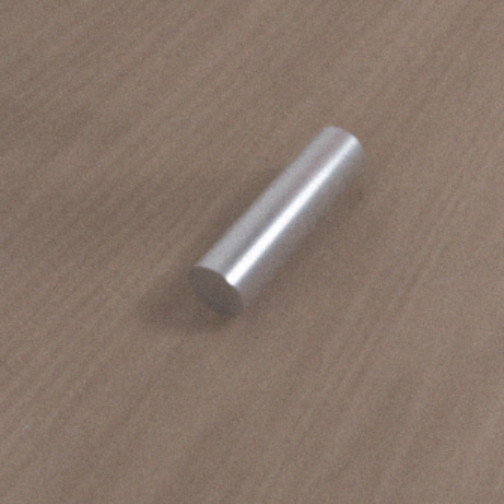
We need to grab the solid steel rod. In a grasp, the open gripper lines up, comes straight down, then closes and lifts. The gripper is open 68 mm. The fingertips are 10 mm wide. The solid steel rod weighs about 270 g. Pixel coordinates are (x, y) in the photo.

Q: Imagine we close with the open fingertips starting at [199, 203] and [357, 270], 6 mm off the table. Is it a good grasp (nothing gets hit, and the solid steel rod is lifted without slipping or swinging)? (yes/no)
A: yes
